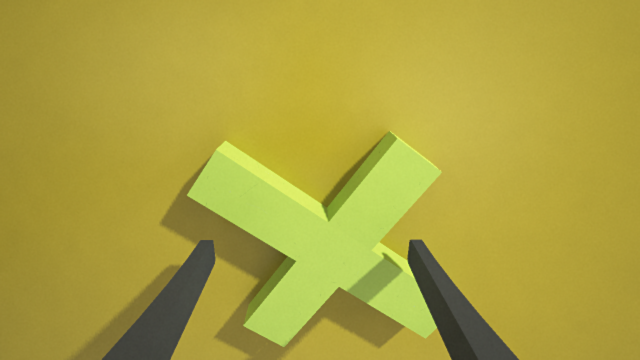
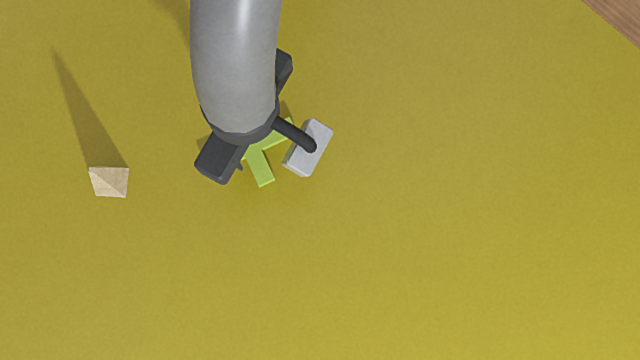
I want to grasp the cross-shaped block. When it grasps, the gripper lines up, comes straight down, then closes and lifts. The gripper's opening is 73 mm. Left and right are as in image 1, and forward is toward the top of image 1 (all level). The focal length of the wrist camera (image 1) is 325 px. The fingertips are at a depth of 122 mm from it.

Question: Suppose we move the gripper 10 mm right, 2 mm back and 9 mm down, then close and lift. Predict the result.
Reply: It's held firmly, and lifts cleanly.

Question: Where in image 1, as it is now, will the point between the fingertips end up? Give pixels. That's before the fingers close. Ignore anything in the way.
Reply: (337, 240)

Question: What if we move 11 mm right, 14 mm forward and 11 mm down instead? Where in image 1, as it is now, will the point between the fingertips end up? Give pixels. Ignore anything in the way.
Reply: (338, 203)

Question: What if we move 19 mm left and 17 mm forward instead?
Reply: (258, 210)
